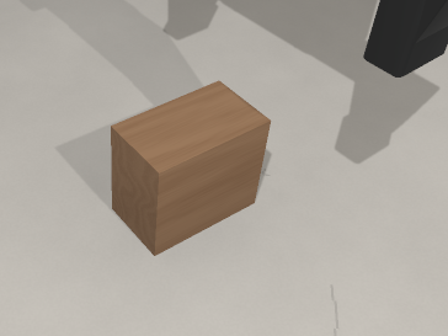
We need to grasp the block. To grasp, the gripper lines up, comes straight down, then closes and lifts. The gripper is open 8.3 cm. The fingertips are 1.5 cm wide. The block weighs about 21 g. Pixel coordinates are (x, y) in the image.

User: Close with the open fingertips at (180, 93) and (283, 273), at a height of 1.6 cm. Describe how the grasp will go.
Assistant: It's held firmly, and lifts cleanly.
